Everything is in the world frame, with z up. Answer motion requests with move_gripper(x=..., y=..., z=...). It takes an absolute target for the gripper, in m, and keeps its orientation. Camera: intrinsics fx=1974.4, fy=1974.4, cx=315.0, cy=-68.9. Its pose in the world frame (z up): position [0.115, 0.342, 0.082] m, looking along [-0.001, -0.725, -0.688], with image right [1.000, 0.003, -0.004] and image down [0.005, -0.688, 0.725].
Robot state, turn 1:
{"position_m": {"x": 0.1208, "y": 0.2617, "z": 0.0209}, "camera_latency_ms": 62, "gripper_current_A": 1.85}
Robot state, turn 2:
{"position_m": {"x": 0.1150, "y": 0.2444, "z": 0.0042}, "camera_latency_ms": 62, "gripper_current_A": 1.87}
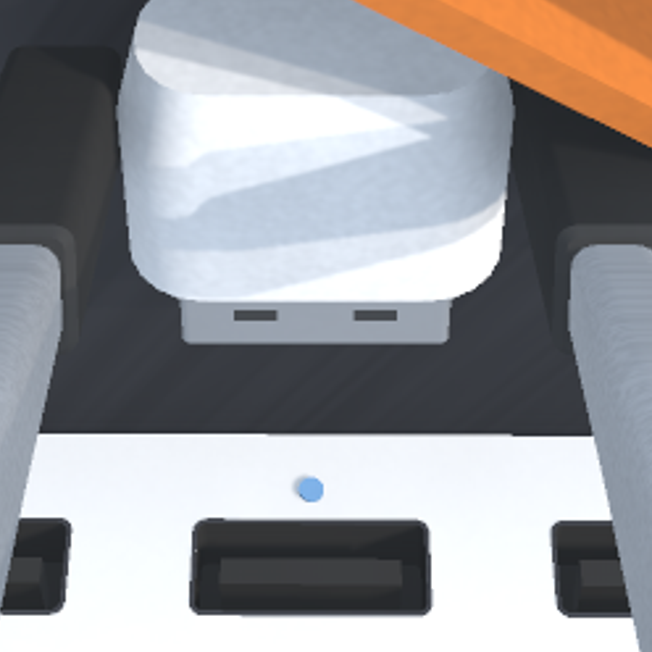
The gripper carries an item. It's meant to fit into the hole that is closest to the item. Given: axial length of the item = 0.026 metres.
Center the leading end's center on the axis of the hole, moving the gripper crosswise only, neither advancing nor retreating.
move_gripper(x=0.1147, y=0.2444, z=0.0083)

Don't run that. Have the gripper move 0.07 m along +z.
move_gripper(x=0.1150, y=0.2444, z=0.0742)
